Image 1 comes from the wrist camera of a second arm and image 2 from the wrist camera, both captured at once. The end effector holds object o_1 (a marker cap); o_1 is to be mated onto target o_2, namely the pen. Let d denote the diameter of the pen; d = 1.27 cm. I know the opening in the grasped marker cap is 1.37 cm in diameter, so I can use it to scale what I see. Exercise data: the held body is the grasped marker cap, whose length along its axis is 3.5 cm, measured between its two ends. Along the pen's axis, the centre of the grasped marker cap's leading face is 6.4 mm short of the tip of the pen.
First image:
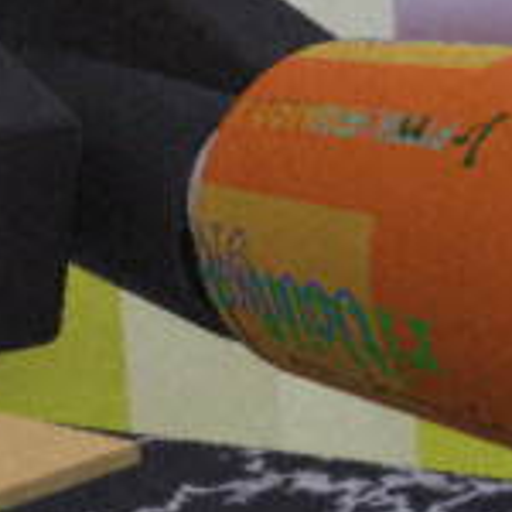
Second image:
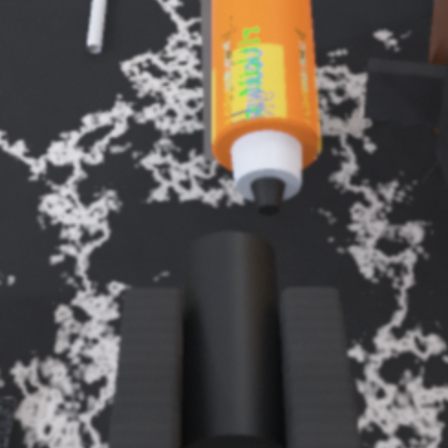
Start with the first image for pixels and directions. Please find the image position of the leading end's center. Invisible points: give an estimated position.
[270, 230]
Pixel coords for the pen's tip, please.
[228, 187]
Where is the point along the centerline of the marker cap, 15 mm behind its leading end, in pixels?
[158, 187]
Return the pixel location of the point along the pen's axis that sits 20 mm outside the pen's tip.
[82, 159]
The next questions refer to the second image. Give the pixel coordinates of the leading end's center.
[230, 256]
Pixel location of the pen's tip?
[268, 210]
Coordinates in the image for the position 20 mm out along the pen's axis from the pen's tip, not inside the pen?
[273, 319]
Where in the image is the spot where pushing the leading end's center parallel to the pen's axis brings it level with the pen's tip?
[229, 223]
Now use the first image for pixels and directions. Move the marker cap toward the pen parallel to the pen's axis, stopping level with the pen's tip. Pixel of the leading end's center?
[325, 242]
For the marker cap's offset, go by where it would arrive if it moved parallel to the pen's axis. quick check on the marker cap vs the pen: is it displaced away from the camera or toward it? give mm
away from the camera, 7.9 mm
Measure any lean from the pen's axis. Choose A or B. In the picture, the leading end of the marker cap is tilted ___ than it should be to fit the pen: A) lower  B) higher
A
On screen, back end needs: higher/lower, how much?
Lower, 5°
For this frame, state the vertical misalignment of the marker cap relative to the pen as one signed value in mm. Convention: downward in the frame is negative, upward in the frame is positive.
-2.1 mm
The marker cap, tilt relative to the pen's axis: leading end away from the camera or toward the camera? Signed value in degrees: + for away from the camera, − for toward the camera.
2
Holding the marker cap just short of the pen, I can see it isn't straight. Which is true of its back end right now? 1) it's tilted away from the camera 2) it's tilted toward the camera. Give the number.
2
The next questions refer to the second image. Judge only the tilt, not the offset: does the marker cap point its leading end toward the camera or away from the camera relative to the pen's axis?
away
